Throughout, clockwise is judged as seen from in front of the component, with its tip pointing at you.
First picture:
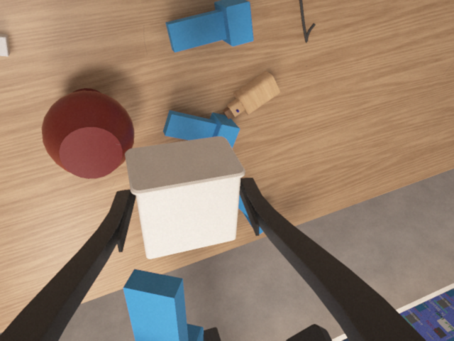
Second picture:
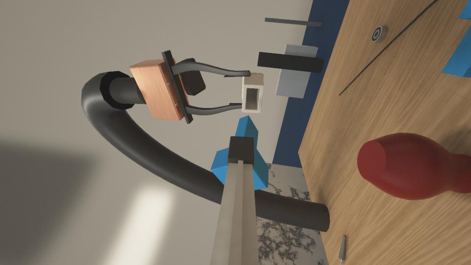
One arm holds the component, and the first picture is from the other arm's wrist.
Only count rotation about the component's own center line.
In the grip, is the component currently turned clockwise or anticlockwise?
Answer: clockwise

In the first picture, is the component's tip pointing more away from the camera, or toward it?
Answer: toward
